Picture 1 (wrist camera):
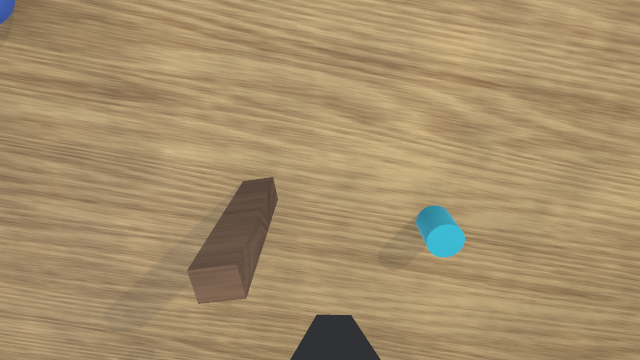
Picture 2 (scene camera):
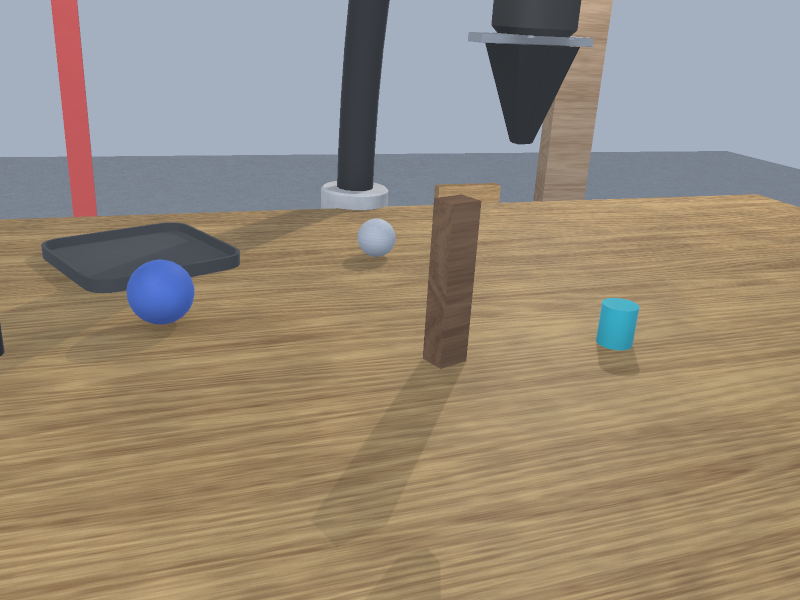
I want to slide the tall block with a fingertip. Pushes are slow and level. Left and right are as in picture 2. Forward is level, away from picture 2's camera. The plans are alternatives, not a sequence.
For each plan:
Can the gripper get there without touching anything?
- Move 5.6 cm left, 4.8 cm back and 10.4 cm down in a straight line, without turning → No.
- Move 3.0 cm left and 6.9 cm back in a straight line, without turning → Yes.
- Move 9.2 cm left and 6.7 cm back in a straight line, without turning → Yes.
